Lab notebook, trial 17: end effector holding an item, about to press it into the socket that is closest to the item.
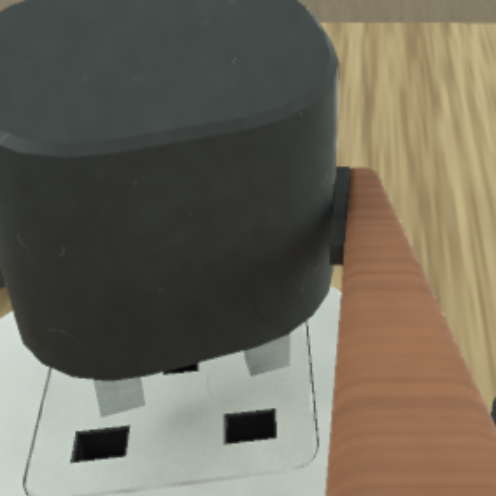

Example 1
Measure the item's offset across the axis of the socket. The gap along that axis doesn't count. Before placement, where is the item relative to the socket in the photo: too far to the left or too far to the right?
It's too far to the right.
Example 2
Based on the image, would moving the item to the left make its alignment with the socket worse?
No
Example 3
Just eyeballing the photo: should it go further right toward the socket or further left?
It should go further left.
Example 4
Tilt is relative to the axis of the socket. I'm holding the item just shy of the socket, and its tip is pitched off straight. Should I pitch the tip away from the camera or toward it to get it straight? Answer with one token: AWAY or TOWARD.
TOWARD
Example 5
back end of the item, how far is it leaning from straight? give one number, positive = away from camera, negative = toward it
-4°
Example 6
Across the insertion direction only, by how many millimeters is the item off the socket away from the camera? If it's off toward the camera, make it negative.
+4.0 mm
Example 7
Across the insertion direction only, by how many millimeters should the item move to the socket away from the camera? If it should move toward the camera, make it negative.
-4.0 mm
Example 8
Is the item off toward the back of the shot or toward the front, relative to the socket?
Toward the back
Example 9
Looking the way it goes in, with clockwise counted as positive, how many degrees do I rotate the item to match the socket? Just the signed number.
+13
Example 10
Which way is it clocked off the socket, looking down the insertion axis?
Counterclockwise
